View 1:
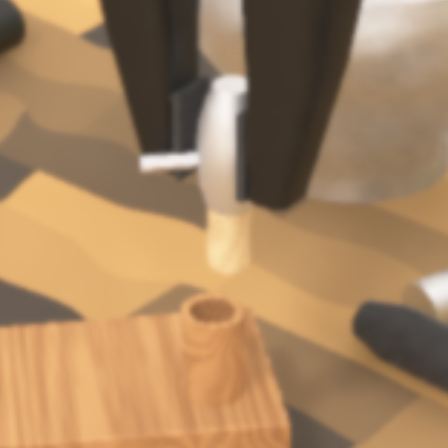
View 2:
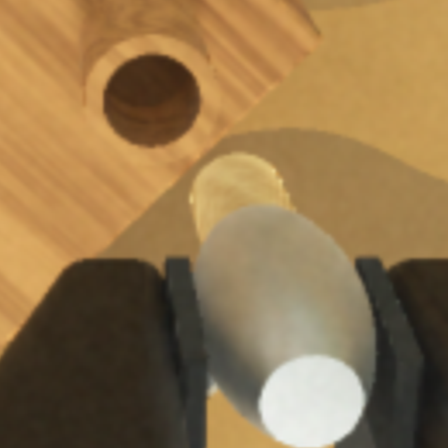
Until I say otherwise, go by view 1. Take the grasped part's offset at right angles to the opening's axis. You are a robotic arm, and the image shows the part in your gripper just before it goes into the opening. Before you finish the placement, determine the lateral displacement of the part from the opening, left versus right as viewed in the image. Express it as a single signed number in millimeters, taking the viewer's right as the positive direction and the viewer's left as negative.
+2.4 mm
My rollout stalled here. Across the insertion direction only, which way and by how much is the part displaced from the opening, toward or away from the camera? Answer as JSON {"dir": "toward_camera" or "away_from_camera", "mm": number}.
{"dir": "toward_camera", "mm": 5.0}
